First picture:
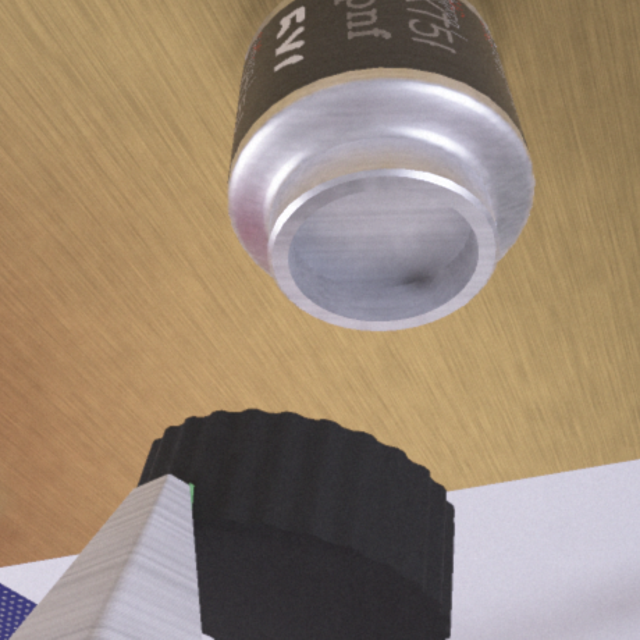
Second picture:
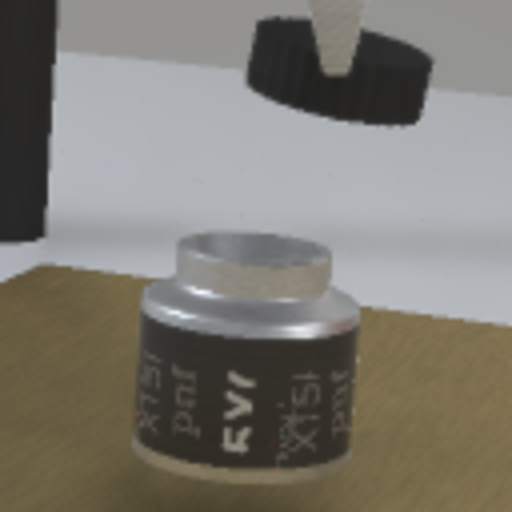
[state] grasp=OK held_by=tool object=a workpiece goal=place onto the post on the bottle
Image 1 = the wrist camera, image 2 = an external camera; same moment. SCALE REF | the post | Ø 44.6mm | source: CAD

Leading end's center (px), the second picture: [333, 99]
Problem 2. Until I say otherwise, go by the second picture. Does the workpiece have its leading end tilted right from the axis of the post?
No
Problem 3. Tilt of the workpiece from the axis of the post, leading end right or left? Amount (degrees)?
7 degrees left
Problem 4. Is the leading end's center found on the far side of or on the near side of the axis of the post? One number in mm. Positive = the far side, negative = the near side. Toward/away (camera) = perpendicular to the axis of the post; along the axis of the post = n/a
-1.4
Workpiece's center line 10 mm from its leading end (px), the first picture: [284, 558]
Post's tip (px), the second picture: [255, 246]
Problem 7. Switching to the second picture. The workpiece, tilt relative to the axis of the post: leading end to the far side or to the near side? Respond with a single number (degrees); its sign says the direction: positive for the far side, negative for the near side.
5
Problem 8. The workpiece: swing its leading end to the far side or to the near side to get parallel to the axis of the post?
Near side
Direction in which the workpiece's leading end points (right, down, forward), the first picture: [0.21, -0.68, 0.70]
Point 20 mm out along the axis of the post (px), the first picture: [388, 342]
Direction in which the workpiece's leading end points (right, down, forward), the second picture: [-0.21, 0.94, 0.27]
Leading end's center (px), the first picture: [296, 498]
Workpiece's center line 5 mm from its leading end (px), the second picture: [336, 82]
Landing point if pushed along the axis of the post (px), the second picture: [321, 252]
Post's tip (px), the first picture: [382, 260]
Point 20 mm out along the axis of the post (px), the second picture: [260, 177]
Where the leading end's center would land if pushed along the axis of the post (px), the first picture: [300, 296]
